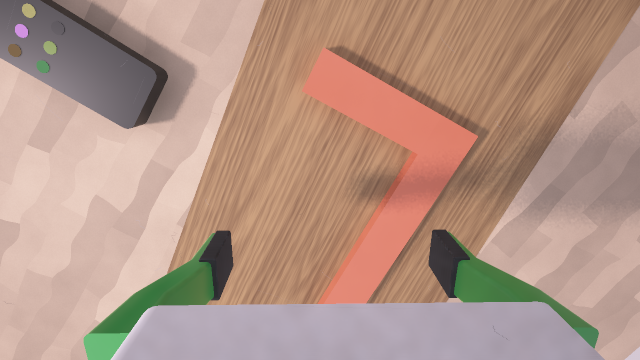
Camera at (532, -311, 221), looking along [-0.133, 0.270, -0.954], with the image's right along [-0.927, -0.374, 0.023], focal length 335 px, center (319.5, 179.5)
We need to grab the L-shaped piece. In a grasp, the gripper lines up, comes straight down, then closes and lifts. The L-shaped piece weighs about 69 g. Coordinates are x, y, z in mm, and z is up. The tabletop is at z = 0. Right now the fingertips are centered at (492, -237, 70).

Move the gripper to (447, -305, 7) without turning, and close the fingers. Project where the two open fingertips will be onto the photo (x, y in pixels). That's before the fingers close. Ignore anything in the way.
(353, 136) and (505, 136)

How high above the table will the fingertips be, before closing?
7 mm

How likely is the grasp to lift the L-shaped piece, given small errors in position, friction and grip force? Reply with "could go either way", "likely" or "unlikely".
likely

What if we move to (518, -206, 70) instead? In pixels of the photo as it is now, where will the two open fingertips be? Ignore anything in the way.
(165, 282) and (358, 280)

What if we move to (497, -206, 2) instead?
(234, 235) and (372, 235)

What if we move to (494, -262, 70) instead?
(245, 205) and (451, 204)

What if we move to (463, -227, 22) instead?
(286, 239) and (437, 238)
